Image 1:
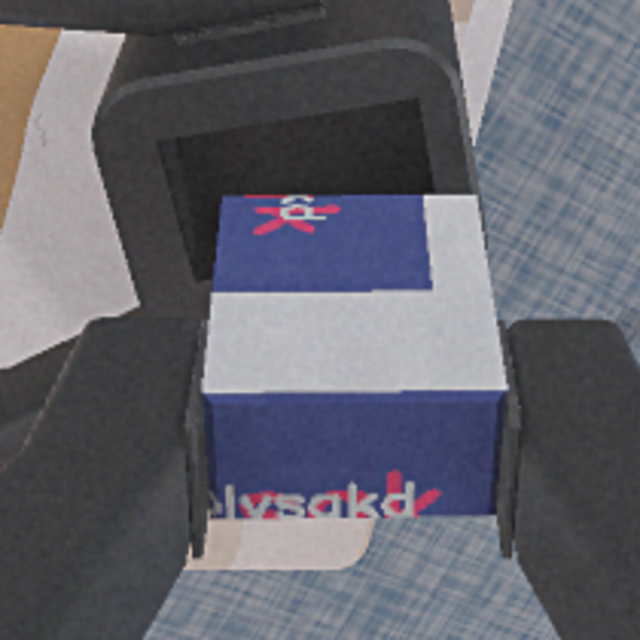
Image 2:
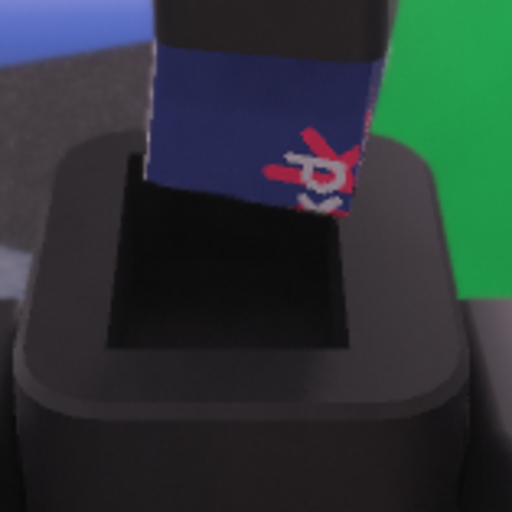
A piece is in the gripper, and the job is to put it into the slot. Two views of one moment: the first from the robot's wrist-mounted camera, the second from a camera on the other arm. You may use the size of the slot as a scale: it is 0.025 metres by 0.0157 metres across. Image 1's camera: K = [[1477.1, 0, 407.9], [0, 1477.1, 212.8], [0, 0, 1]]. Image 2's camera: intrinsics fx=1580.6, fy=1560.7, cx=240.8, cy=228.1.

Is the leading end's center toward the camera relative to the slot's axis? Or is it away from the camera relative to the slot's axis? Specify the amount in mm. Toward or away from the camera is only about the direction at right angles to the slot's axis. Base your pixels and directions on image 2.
Away, 4.0 mm

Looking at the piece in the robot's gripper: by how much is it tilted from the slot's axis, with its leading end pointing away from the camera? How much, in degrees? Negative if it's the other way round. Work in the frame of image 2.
0

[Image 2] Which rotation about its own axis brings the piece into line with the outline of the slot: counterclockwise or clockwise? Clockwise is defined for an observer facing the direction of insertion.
Counterclockwise

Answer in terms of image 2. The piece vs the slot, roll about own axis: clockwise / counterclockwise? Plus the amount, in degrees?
Clockwise, 11°

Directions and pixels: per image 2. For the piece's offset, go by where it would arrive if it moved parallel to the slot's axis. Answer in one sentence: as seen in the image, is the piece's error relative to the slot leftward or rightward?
Its error is rightward.

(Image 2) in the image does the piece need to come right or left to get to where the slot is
left
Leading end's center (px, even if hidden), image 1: (349, 252)
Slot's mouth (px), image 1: (303, 192)
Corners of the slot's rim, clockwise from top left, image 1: (155, 141), (418, 97), (444, 242), (194, 282)
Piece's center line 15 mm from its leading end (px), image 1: (352, 354)
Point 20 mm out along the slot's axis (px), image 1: (295, 302)
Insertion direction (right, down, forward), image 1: [-0.03, -0.47, 0.88]
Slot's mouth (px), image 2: (229, 241)
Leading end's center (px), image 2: (274, 125)
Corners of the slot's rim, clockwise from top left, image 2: (128, 152), (331, 152), (350, 348), (105, 348)
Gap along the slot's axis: 7.3 mm
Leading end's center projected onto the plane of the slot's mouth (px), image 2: (273, 211)
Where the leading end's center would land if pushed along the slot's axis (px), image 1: (350, 215)

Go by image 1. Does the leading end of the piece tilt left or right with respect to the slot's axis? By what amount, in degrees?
Left, 1°

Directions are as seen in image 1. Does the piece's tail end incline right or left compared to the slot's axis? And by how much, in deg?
Right, 1°

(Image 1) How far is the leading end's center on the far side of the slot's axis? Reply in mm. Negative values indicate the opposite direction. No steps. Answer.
2.2

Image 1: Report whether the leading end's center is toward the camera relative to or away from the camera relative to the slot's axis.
Away
